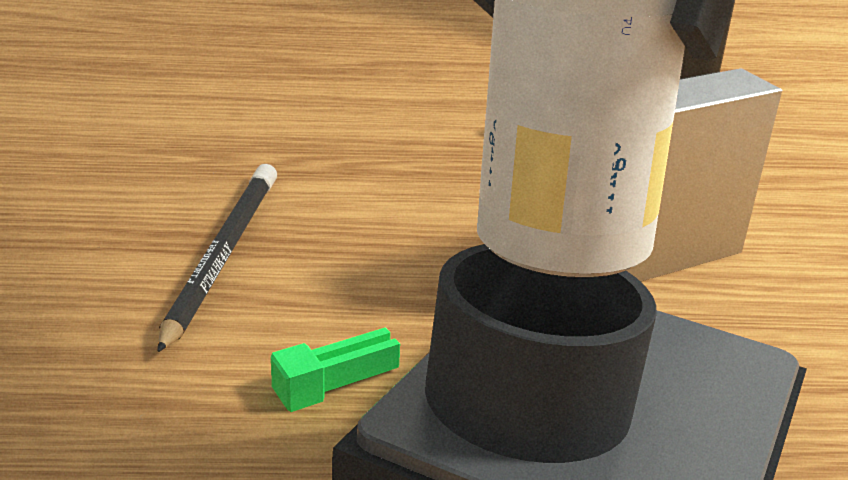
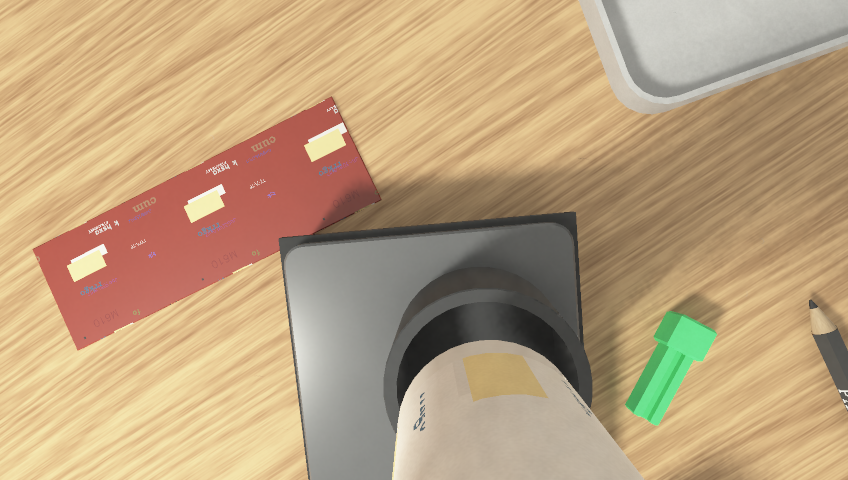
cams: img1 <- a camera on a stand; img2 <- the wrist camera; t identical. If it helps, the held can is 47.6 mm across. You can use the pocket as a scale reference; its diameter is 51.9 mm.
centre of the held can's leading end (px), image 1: [563, 241]
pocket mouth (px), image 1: [547, 287]
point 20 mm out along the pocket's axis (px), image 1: [559, 221]
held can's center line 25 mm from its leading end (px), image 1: [573, 154]
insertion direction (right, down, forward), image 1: [-0.11, 0.90, 0.41]
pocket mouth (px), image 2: [486, 390]
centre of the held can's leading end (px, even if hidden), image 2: [488, 426]
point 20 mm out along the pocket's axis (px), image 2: [492, 422]
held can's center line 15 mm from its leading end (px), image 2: [496, 454]
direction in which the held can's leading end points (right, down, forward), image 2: [0.00, -0.10, 0.99]
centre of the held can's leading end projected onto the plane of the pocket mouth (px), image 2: [485, 405]
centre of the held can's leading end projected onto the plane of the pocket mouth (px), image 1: [555, 282]
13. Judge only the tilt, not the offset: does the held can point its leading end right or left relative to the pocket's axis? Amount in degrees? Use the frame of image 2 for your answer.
3 degrees left
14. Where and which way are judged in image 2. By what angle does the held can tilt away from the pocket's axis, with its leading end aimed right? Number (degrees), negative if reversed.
-3
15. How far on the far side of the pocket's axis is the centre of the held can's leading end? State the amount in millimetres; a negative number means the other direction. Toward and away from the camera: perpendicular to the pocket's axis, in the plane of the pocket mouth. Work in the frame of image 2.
4
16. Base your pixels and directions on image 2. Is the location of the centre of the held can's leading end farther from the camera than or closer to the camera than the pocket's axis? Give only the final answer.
farther
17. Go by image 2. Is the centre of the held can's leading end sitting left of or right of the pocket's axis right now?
left
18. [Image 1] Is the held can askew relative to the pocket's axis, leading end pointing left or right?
right
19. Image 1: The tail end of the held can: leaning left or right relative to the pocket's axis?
left
